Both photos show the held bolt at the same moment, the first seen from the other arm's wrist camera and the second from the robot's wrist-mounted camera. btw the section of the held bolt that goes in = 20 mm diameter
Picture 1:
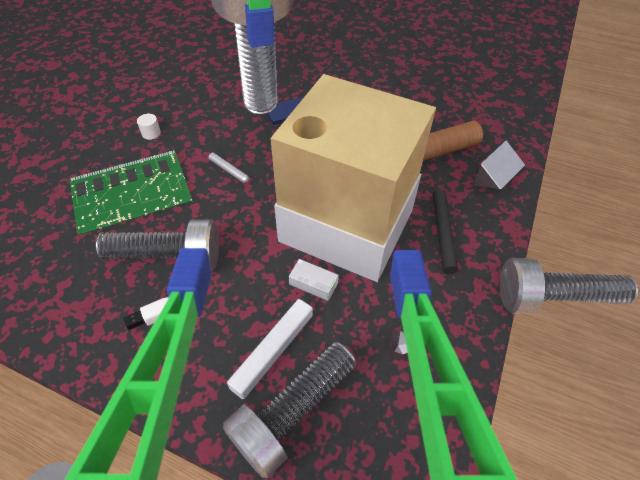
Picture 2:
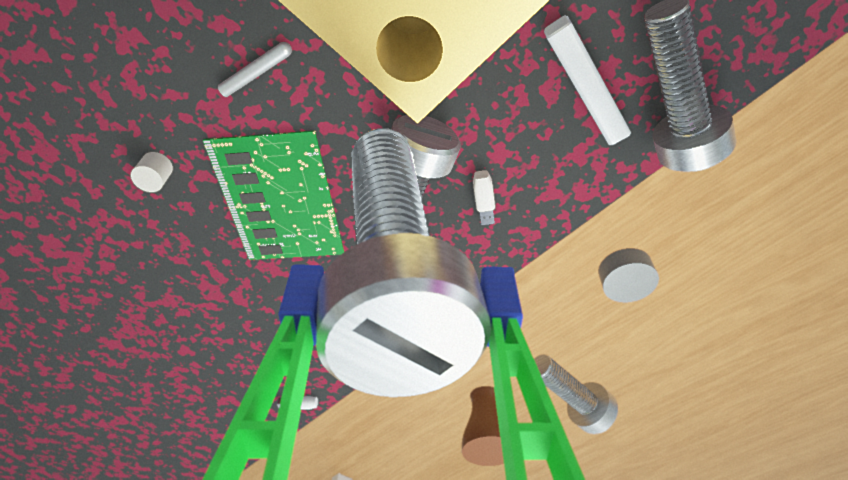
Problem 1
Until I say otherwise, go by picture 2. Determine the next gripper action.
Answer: Tilt the held bolt's back end 8° left, pivoting on its leading end. Move the held bolt 5 mm right and 28 mm towards the camera. Then push it straight in.
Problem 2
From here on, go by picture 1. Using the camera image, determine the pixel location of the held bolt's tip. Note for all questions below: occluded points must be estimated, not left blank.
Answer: (260, 102)
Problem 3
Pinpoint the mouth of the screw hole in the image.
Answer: (309, 127)
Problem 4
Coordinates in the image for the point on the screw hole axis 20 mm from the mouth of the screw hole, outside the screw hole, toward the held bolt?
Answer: (309, 100)
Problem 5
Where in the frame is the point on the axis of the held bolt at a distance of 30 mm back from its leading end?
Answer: (257, 61)
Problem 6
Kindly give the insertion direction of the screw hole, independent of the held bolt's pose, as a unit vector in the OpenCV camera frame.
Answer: [0.00, 0.61, 0.79]
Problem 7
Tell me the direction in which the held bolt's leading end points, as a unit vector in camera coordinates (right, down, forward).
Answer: [-0.05, 0.50, 0.87]
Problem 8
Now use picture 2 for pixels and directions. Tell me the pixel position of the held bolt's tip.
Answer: (381, 154)
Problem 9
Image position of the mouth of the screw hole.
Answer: (409, 50)
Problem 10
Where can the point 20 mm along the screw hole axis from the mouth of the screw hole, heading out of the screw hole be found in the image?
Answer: (407, 75)
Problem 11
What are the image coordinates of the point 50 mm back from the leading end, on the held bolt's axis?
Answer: (394, 253)
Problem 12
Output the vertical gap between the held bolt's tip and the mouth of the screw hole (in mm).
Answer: 18 mm
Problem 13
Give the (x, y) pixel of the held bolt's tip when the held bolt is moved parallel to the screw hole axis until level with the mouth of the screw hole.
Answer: (385, 127)
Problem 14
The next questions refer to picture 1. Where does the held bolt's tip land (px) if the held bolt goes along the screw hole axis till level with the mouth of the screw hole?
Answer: (263, 127)
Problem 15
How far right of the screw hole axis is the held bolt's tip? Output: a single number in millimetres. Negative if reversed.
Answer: -29
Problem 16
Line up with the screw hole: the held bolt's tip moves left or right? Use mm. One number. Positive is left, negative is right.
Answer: -29
